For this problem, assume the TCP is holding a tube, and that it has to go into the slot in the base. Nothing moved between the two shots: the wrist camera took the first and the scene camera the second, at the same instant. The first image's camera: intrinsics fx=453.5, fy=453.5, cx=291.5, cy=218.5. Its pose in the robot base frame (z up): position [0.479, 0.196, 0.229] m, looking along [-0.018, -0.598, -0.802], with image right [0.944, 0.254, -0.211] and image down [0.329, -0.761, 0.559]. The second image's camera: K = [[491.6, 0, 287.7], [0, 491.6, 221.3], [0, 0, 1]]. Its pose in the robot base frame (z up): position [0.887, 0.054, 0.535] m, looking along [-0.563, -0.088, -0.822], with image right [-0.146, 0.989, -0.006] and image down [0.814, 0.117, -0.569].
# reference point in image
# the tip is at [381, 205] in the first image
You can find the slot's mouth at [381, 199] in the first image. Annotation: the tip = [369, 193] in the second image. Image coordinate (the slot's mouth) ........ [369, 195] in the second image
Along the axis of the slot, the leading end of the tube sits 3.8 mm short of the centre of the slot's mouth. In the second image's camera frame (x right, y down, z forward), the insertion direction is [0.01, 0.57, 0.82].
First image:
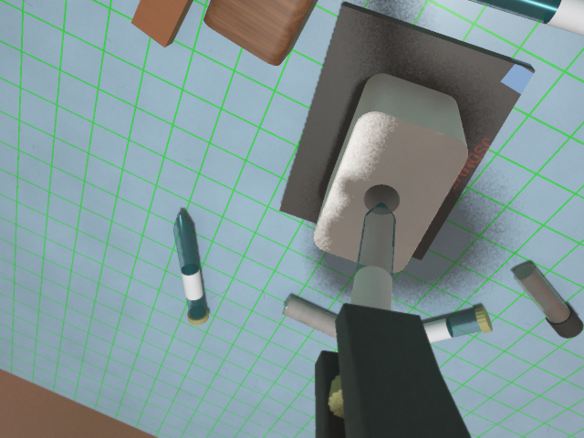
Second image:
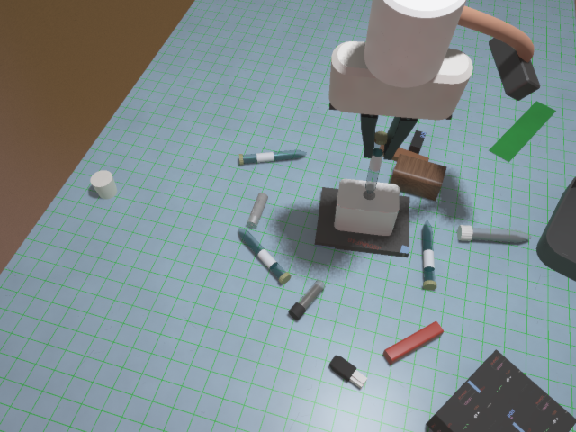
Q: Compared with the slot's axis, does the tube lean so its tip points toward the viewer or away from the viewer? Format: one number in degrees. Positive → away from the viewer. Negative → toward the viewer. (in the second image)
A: 0

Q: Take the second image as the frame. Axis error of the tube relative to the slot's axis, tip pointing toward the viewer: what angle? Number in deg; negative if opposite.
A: 0

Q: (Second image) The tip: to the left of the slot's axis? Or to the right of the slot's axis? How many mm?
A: 0.4 mm left

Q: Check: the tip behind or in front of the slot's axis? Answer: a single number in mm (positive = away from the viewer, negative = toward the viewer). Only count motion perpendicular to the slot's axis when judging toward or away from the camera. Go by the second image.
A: -0.4
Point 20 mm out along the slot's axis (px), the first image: [379, 226]
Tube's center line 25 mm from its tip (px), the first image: [377, 240]
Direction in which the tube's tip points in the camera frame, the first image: [0.22, -0.56, 0.80]
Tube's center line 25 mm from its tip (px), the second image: [372, 180]
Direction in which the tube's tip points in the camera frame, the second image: [0.00, 0.58, 0.82]
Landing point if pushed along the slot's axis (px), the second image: [368, 195]
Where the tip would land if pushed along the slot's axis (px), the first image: [382, 201]
